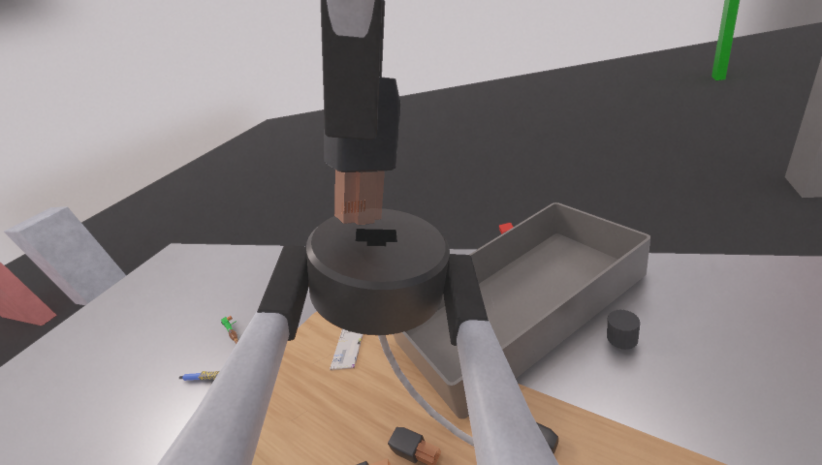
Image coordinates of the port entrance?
[376, 235]
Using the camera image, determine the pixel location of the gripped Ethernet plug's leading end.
[358, 218]
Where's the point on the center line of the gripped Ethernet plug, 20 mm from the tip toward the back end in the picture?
[360, 148]
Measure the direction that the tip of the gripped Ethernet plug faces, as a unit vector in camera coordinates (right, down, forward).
[-0.09, 0.92, 0.38]
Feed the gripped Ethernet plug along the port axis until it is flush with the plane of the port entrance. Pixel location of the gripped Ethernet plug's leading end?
[357, 234]
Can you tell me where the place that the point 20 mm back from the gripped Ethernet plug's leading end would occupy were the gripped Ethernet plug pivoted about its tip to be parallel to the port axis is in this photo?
[359, 151]
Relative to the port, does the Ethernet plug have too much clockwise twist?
No.
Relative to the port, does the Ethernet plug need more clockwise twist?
Yes.
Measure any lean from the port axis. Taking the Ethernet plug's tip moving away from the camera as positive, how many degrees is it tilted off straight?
-9°
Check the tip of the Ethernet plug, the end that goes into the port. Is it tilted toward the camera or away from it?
Toward the camera
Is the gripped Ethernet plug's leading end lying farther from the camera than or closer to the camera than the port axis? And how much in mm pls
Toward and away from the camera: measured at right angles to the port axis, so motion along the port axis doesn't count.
Closer, 0.1 mm
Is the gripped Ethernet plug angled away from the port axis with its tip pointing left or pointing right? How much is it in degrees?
Left, 1 degree
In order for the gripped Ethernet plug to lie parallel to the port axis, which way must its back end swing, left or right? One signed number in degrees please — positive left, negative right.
1
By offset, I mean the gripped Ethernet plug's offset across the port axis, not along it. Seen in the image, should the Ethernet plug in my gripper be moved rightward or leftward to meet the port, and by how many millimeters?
Rightward, 5.5 mm
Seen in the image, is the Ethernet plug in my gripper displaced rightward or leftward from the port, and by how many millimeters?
Leftward, 5.5 mm
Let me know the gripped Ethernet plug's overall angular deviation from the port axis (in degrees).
9 degrees
